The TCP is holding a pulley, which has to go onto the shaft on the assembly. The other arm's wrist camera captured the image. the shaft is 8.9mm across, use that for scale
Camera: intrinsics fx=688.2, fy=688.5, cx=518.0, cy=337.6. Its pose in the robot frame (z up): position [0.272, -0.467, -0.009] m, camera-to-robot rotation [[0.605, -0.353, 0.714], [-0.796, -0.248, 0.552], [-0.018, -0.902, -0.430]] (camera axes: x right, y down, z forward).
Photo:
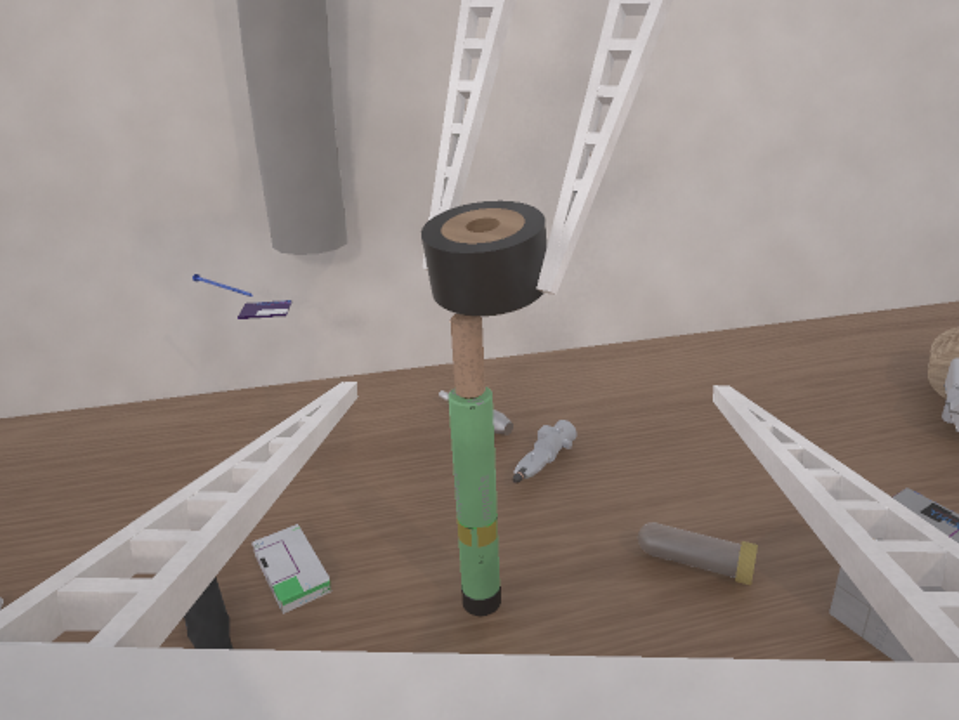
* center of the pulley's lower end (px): (491, 287)
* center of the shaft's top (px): (465, 315)
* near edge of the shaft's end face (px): (466, 320)
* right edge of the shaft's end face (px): (478, 315)
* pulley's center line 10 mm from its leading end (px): (487, 254)
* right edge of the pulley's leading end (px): (549, 279)
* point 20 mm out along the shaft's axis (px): (462, 247)
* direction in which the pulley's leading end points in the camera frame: [0.10, 0.83, 0.54]
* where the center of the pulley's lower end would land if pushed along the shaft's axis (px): (492, 311)
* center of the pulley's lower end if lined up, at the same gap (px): (464, 290)
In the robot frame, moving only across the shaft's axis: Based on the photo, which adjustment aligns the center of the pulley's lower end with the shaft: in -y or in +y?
+y
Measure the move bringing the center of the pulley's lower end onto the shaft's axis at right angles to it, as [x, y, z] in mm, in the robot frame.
[-6.3, 4.4, 0.0]
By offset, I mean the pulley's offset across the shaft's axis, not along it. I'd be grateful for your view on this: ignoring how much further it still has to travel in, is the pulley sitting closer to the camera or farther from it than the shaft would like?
farther
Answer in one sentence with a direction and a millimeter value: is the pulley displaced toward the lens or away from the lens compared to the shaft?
It is displaced 1.9 mm away from the lens.
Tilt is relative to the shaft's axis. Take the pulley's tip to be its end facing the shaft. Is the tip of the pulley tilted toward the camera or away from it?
away
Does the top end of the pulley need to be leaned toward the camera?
No
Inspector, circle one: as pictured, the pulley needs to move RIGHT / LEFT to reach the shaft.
Left
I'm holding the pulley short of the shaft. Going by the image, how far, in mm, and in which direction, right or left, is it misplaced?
7.5 mm, right
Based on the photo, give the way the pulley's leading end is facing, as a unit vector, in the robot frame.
[0.15, 0.01, -0.99]
